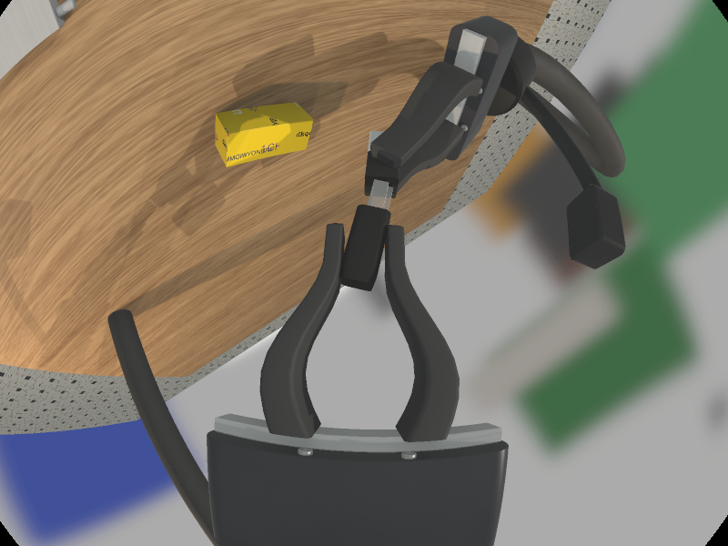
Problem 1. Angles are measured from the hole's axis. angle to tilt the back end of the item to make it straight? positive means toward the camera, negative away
+2°
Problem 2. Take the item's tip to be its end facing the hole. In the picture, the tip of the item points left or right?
right
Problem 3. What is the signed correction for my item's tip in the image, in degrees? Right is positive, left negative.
-8°
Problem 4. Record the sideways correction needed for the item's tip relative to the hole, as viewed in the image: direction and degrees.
Left, 8°
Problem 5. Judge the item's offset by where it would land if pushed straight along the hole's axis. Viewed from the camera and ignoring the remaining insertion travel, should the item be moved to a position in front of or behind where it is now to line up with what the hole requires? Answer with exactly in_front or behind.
behind
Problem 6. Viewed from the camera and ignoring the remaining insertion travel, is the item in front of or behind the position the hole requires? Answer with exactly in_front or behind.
in_front
